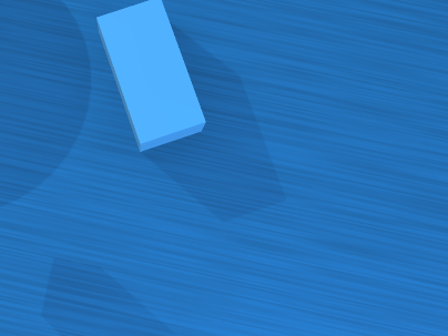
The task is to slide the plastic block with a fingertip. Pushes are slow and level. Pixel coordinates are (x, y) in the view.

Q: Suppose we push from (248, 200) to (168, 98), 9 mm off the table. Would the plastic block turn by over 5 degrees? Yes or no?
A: No
